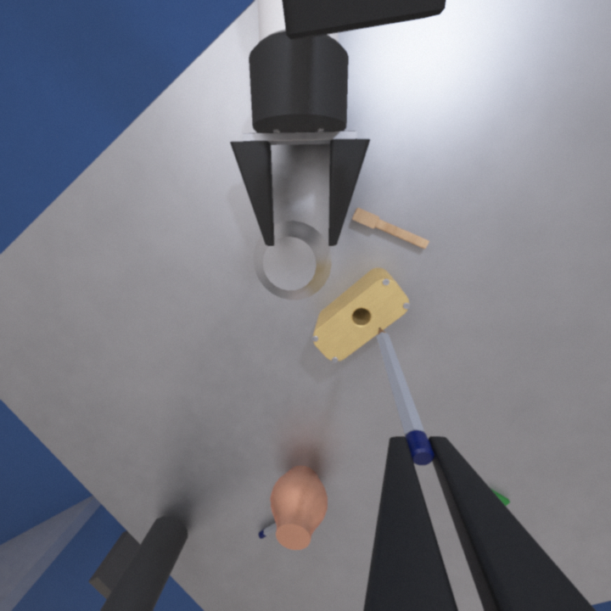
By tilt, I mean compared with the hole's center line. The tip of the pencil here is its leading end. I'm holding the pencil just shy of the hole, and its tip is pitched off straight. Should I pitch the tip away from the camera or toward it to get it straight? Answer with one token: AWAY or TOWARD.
AWAY

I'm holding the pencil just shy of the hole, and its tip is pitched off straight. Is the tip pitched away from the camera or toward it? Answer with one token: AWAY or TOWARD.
TOWARD

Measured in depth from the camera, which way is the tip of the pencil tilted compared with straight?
Toward the camera

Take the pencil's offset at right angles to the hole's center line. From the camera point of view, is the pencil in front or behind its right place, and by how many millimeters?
In front, 1.7 mm

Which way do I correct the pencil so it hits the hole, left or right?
left

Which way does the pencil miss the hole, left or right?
right

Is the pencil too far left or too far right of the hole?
right
